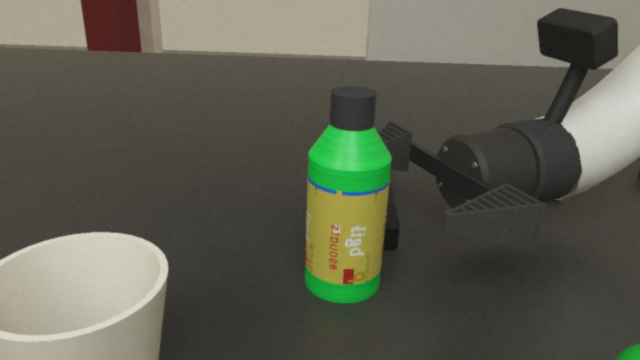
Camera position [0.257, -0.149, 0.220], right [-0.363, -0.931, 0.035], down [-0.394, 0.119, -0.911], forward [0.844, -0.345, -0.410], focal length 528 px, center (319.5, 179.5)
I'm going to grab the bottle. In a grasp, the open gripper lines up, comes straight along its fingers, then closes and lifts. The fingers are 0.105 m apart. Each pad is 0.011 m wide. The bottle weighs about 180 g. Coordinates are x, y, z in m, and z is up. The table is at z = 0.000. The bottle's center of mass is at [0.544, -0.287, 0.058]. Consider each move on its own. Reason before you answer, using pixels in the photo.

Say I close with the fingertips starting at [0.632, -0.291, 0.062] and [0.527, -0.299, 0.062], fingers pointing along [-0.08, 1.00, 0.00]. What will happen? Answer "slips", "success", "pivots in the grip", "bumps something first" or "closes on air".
Open fingertips: [308, 155] and [375, 211]
Their height above the table: 0.062 m
Way in: a finger hits the bottle at [384, 216].
Answer: bumps something first

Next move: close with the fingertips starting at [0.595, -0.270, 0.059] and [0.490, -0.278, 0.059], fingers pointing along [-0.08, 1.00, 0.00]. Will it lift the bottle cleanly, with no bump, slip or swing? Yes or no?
Open fingertips: [299, 179] and [371, 248]
Their height above the table: 0.059 m
Way in: clear.
The fingers overlap it by 0.039 m from their tips.
Width at the pads: 0.052 m
Once gripped, the pads press on it head-on.
Weight: about 180 g
Center of mass: [346, 207]
The pads can hold that.
Answer: Yes

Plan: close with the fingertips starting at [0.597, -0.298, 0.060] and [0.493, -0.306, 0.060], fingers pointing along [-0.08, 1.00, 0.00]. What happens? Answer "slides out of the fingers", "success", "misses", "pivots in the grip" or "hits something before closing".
Open fingertips: [331, 173] and [410, 238]
Their height above the table: 0.060 m
Way in: clear.
The fingers overlap it by 0.012 m from their tips.
They meet a corner or a slope.
That's too steep for friction to hold.
Answer: slides out of the fingers

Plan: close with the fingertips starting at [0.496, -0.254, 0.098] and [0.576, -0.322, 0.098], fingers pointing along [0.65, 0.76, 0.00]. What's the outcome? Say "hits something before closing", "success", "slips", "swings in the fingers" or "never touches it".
Open fingertips: [330, 189] and [376, 132]
Their height above the table: 0.098 m
Way in: clear.
The fingers overlap it by 0.021 m from their tips.
Width at the pads: 0.051 m
Once gripped, the pads press on it about 15° from head-on.
Weight: about 180 g
Center of mass: [346, 207]
The pads can hold that.
Answer: success
